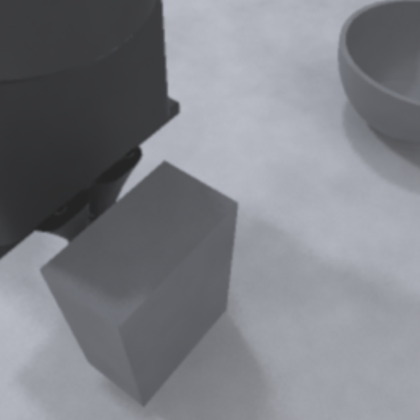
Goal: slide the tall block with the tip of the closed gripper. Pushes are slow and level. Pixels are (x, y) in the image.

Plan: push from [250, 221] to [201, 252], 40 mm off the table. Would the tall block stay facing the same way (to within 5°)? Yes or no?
Yes
